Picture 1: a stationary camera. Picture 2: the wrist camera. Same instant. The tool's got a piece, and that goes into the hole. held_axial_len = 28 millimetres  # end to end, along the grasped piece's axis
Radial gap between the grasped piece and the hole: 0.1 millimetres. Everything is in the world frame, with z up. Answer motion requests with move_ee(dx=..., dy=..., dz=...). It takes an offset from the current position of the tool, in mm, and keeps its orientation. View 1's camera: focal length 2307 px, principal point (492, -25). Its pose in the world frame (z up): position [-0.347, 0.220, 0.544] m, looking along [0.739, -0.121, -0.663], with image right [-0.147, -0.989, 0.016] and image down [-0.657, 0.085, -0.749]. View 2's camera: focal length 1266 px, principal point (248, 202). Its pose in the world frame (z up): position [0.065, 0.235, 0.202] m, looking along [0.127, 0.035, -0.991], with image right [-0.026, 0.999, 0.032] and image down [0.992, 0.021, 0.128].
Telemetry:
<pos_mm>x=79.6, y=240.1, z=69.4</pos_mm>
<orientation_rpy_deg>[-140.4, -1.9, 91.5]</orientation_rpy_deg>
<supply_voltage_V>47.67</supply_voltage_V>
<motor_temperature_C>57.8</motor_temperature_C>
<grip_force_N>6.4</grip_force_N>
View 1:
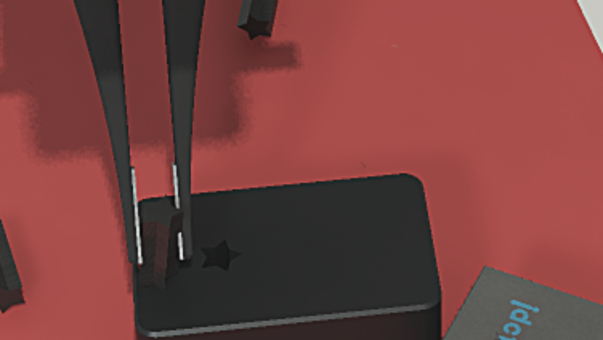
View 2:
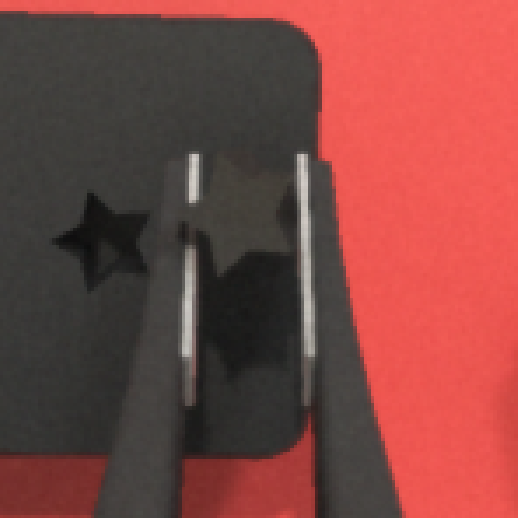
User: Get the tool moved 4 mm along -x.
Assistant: move_ee(dx=-4.0, dy=0.0, dz=0.0)
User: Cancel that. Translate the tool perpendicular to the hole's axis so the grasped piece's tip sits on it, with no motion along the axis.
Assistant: move_ee(dx=5.4, dy=-17.7, dz=0.0)
